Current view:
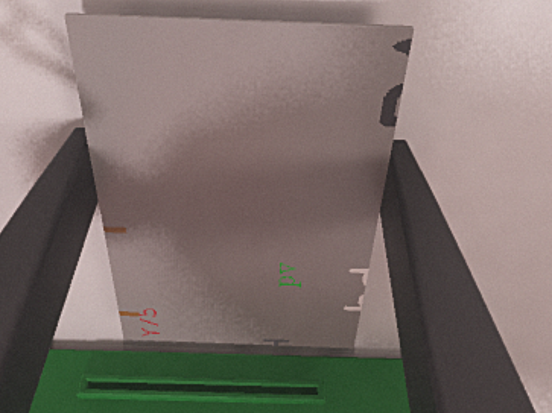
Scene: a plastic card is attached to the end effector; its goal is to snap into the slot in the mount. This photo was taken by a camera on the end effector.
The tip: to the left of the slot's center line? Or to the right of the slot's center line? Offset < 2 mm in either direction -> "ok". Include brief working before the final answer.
Tip at (238, 342), slot at (202, 387)
Gap along the axis ≈ 10.4 mm
Pushed straight in, it lands at (238, 367)
Its miss has a component of 37.1 px right
Scale that way ≈ 4.16 px/mm
Offset = 37.1 / 4.16 = 8.9 mm
Answer: right
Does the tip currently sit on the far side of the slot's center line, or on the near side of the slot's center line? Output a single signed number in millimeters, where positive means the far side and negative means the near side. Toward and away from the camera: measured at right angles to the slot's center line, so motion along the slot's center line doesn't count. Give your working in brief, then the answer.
Tip at (238, 342), slot at (202, 387)
Gap along the axis ≈ 10.4 mm
Pushed straight in, it lands at (238, 367)
Its miss has a component of 17.7 px to the far side
Scale that way ≈ 3.82 px/mm
Offset = 17.7 / 3.82 = 4.6 mm
Answer: +4.6
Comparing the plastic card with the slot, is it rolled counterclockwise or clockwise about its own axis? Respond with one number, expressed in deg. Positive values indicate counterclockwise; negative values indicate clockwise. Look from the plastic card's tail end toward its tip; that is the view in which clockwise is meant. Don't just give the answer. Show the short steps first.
Across its tip, its midline runs from (130, 338) to (347, 346)
Matched to the slot, that would run from (129, 339) to (347, 345)
So it's rolled about 1° clockwise
Answer: -1
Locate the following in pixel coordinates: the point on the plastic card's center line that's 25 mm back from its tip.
(238, 274)
